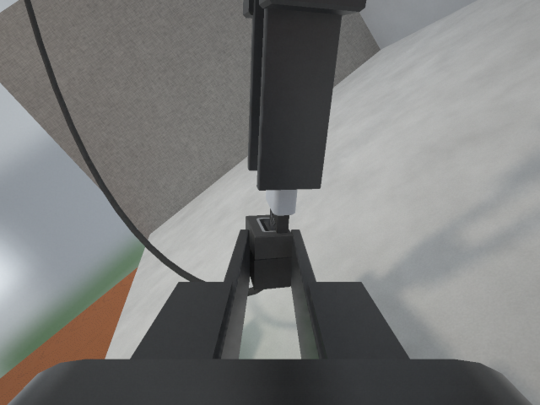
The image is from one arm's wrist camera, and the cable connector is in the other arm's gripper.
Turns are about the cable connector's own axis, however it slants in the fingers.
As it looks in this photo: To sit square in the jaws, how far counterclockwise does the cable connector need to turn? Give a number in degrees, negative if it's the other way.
0
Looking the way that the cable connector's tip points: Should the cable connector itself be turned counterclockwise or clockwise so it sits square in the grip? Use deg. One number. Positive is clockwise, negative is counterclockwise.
0
